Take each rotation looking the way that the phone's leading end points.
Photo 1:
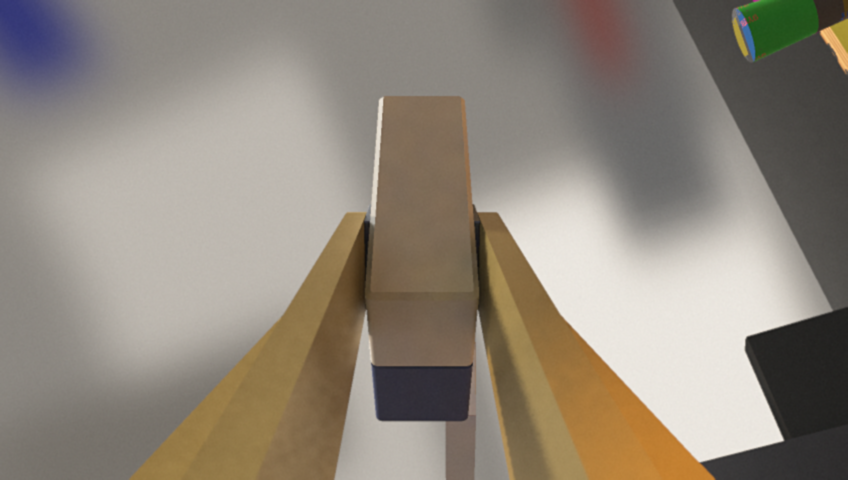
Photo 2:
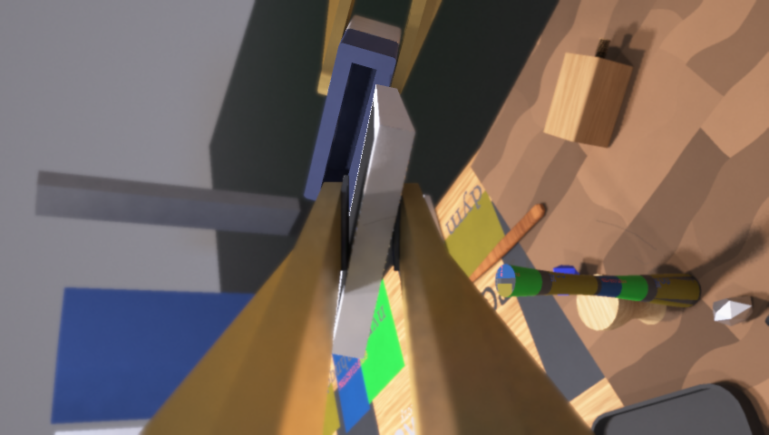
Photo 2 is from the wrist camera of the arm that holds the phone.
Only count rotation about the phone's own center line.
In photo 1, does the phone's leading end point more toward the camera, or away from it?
Toward

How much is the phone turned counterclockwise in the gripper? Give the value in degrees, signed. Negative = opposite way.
-11

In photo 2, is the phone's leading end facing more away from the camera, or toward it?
Away
